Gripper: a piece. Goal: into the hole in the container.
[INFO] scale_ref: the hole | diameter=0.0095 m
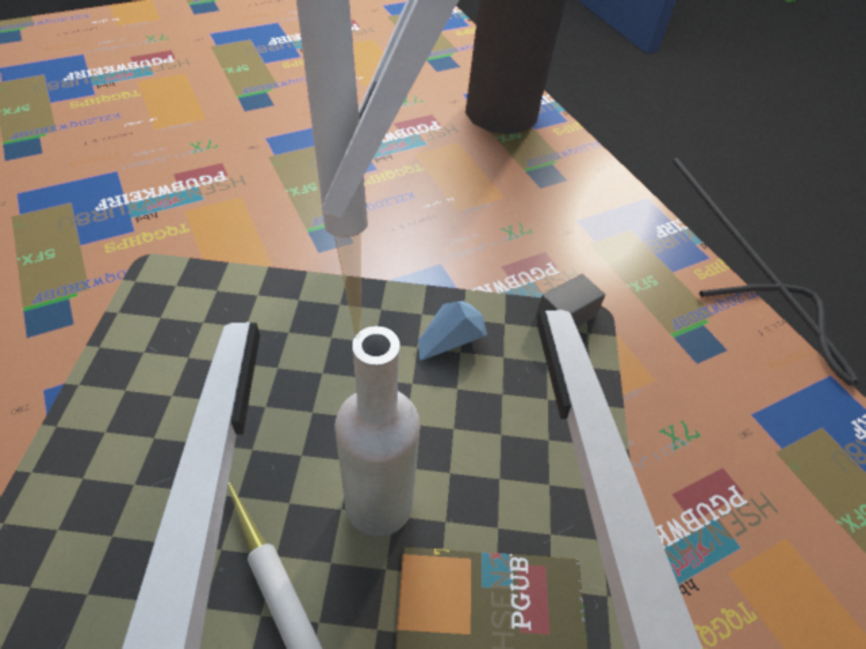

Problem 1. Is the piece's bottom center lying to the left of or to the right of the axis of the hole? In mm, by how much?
Left, 5.5 mm
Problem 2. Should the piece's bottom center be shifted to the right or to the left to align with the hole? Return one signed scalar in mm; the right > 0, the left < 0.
+5.5
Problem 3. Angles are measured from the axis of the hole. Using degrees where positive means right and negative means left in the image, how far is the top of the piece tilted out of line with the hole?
-3°
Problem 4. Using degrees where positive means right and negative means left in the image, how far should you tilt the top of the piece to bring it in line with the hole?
3°
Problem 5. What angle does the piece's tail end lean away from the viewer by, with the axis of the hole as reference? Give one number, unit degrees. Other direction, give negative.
+18
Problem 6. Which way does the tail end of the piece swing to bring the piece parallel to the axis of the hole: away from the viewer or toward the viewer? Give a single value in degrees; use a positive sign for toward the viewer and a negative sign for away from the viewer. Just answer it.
+18
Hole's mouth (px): (376, 345)
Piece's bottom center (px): (358, 337)
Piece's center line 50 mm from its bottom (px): (342, 184)
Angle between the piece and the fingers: 30°
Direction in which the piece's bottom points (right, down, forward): [0.02, 0.82, 0.57]
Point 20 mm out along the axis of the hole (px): (375, 304)
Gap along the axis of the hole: 3.9 mm
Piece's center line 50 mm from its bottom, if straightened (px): (351, 216)
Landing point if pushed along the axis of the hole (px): (358, 345)
